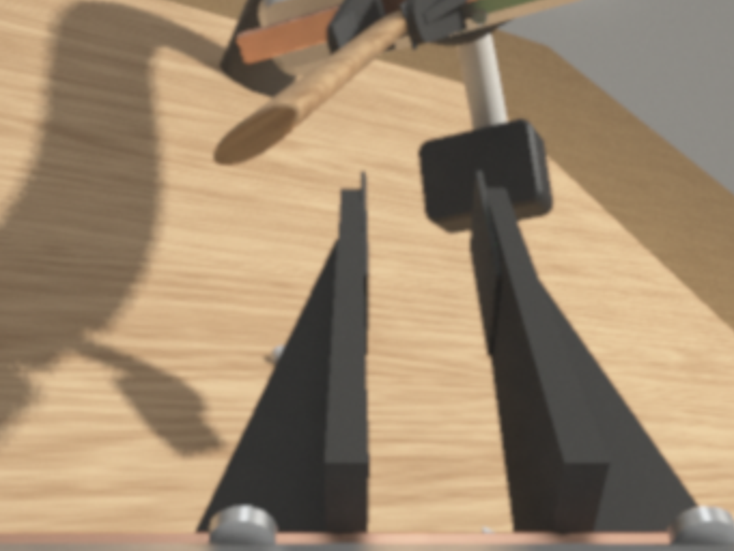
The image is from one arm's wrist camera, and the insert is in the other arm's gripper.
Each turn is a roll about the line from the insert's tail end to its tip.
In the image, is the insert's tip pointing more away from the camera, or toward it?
toward
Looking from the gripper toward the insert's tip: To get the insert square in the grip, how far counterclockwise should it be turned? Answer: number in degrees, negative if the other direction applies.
+16
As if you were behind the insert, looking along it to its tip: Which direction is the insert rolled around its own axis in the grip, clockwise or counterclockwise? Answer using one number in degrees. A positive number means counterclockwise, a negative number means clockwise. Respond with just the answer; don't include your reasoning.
-16
